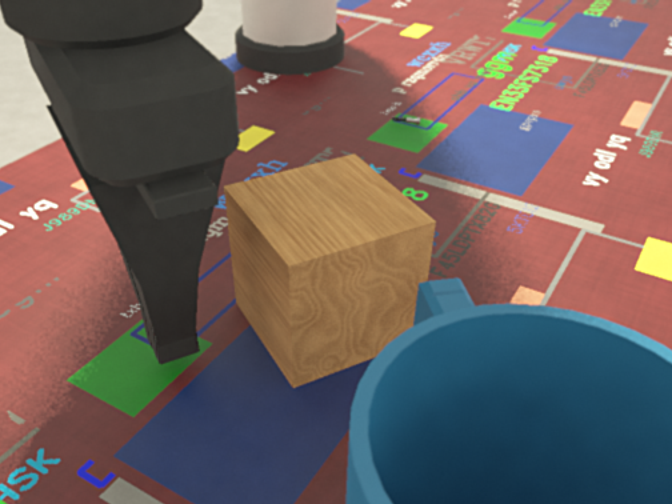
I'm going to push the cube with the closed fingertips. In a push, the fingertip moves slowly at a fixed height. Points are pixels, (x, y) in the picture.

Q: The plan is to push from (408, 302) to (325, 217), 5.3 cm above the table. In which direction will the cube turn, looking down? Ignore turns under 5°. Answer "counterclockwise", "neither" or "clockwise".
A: neither
